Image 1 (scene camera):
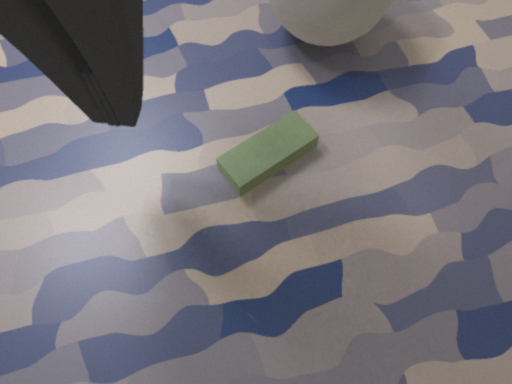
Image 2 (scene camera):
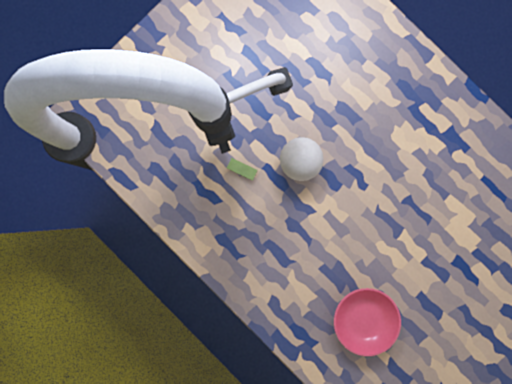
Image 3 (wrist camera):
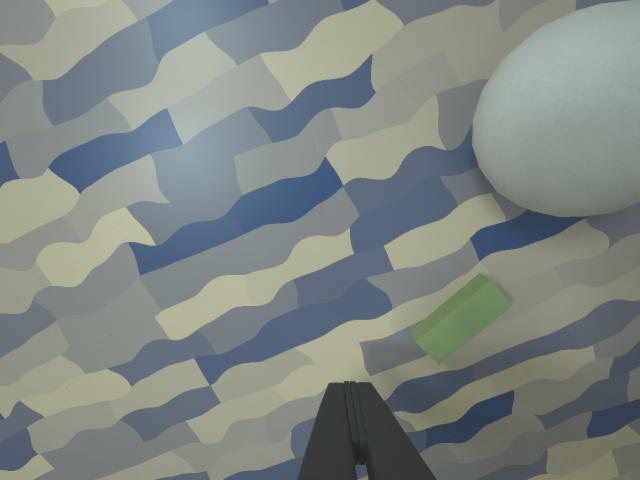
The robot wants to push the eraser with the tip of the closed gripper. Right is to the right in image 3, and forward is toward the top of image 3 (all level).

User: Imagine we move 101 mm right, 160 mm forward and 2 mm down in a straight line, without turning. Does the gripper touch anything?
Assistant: Yes.
